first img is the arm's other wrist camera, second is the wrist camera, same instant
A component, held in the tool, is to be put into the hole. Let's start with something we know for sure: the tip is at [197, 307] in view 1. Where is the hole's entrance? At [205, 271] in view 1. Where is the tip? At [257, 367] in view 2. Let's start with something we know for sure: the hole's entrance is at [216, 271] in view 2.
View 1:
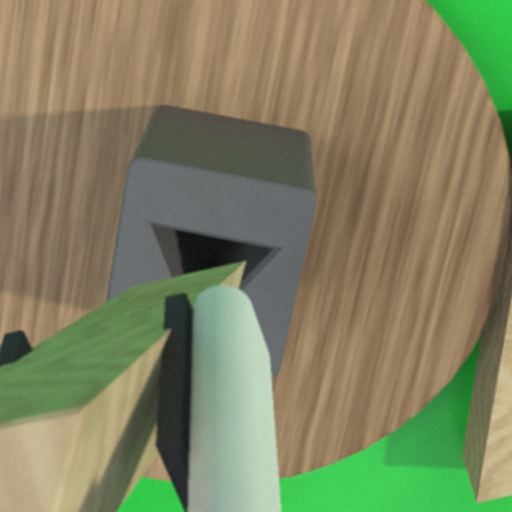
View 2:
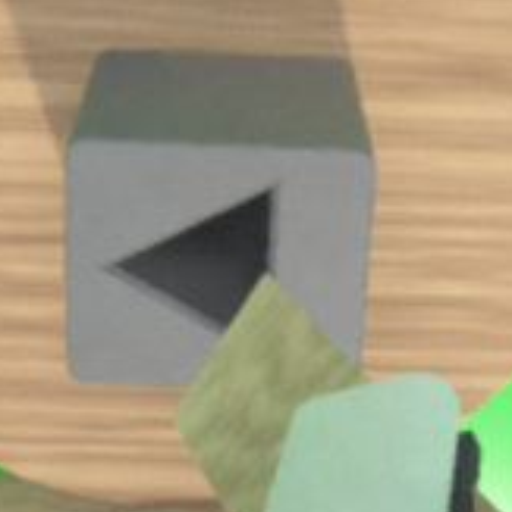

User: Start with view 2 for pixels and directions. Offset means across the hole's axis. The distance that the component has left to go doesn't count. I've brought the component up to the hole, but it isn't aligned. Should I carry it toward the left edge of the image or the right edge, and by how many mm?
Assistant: The left edge, 4.7 mm

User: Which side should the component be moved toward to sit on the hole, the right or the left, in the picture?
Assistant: left

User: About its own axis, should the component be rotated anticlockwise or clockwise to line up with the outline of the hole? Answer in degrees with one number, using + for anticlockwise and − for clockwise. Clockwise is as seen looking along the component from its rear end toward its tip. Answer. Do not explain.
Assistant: -26

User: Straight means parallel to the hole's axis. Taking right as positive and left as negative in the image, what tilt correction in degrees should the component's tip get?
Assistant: 14°

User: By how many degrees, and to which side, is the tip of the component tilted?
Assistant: 14° to the left

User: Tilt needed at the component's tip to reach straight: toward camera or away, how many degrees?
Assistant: Toward, 9°
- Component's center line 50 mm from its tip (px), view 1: [111, 386]
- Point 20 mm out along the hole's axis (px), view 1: [196, 321]
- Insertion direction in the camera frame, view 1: [0.15, -0.26, 0.95]
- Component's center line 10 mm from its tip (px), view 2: [283, 400]
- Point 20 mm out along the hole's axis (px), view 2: [213, 349]
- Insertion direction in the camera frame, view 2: [-0.13, -0.39, 0.91]
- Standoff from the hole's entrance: 24.4 mm
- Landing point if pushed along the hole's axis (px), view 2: [254, 270]
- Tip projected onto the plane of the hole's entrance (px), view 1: [207, 246]
